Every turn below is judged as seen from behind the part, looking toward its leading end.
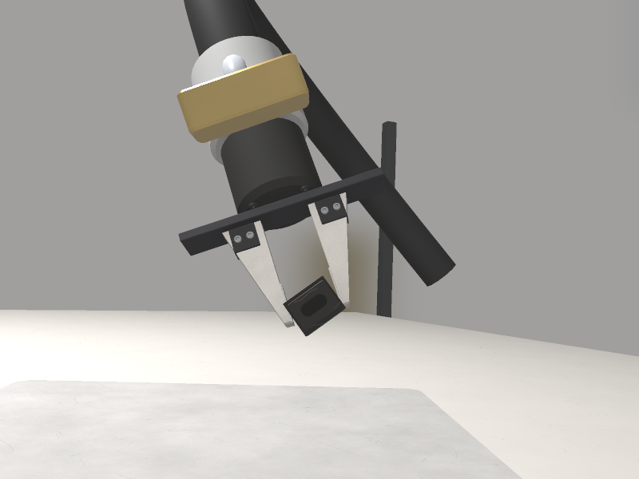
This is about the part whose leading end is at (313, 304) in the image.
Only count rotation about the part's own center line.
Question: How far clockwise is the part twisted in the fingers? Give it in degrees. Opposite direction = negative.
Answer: 17
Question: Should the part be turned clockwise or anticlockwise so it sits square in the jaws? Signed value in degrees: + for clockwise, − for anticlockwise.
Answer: -17
